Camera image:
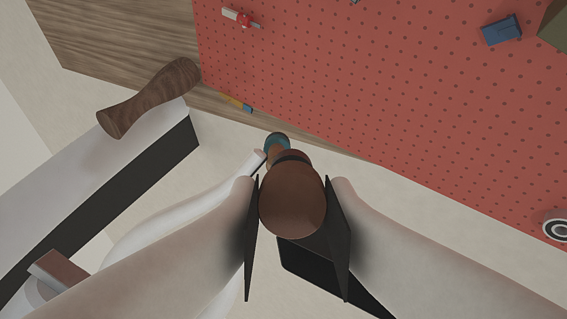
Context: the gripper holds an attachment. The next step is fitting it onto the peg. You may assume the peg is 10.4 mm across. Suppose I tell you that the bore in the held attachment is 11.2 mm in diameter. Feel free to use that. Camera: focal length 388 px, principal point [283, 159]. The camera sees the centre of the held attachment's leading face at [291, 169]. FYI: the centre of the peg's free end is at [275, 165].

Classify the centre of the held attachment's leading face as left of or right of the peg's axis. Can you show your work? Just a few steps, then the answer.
Leading end at [291, 169], peg at [275, 165]
Gap along the axis ≈ 20.0 mm
Pushed straight on, it lands at [290, 160]
Its miss has a component of 14.6 px right
Scale that way ≈ 1.98 px/mm
Offset = 14.6 / 1.98 = 7.4 mm
Answer: Right
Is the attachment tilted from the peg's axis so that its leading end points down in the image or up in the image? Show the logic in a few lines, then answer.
Leading end at [291, 169]
50 mm back along its center line: [292, 196]
If it were straight, that would be at [295, 202]
The difference has a component of 6.6 px up in the image
At about 2.93 px/mm, that's 6.6 / 2.93 = 2.3 mm
Its back end leans asin(2.3 / 50) = 3° that way, so its leading end points down in the image
Answer: Down
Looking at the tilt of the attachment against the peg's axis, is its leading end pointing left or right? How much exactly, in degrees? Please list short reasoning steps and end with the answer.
Leading end at [291, 169]
50 mm back along its center line: [292, 196]
If it were straight, that would be at [295, 202]
The difference has a component of 3.3 px left
At about 3.05 px/mm, that's 3.3 / 3.05 = 1.1 mm
Its back end leans asin(1.1 / 50) = 1° that way, so its leading end points right
Answer: Right, 1 degree
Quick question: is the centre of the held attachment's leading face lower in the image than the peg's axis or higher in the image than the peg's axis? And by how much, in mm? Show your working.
Leading end at [291, 169], peg at [275, 165]
Gap along the axis ≈ 20.0 mm
Pushed straight on, it lands at [290, 160]
Its miss has a component of 5.5 px up in the image
Scale that way ≈ 1.94 px/mm
Offset = 5.5 / 1.94 = 2.8 mm
Answer: Higher, 2.8 mm
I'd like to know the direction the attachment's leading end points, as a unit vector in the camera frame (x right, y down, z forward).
[0.02, -0.15, 0.99]
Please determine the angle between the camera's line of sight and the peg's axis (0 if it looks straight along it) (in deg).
12 degrees
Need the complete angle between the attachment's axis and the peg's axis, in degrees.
3 degrees
